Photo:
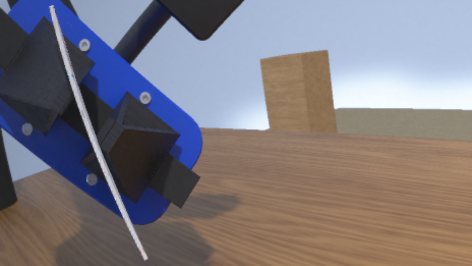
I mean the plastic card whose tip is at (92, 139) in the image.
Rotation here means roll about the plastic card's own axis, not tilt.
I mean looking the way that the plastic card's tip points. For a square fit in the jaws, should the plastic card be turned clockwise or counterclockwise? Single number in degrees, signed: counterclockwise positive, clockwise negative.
-31.1
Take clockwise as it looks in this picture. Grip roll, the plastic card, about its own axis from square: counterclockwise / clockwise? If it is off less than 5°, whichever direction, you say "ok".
Clockwise
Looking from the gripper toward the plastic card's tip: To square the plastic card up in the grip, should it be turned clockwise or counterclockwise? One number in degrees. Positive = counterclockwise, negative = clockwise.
-31.1
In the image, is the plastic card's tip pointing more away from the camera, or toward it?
Toward
